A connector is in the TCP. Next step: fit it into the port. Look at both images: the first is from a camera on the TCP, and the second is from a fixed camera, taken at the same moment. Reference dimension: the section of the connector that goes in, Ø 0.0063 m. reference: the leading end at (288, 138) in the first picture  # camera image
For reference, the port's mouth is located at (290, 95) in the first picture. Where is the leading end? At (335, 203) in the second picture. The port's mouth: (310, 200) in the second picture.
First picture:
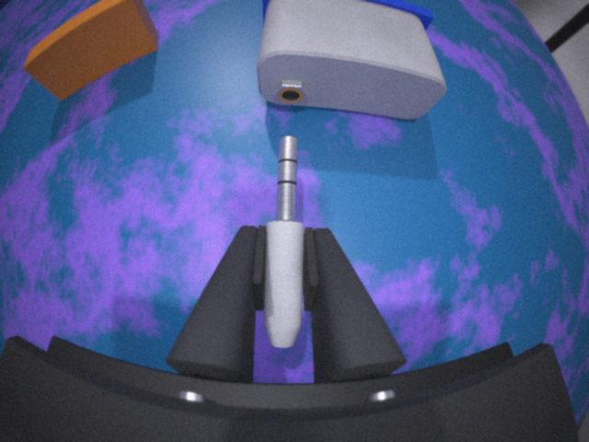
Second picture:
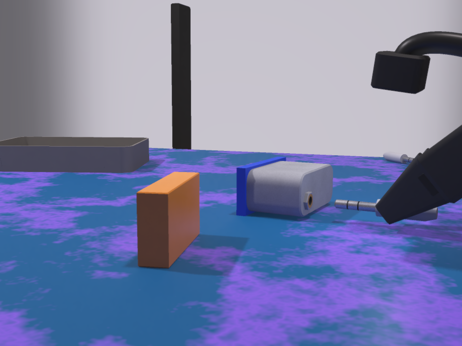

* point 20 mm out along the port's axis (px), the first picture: (288, 141)
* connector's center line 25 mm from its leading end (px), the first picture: (286, 208)
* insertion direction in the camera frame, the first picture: [0.03, -0.99, 0.14]
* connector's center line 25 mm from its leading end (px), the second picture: (370, 207)
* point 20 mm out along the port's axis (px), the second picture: (337, 203)
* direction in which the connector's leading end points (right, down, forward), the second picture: [-0.88, -0.07, 0.46]
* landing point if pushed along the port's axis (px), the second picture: (310, 201)
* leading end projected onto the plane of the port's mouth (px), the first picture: (290, 95)
